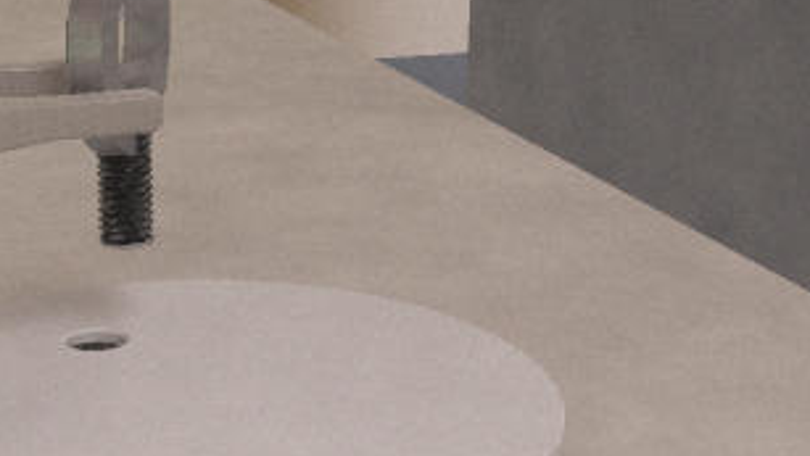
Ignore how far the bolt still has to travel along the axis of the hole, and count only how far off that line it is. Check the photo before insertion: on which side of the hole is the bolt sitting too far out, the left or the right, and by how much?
The right, 6.0 mm
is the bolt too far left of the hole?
no
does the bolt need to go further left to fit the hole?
yes
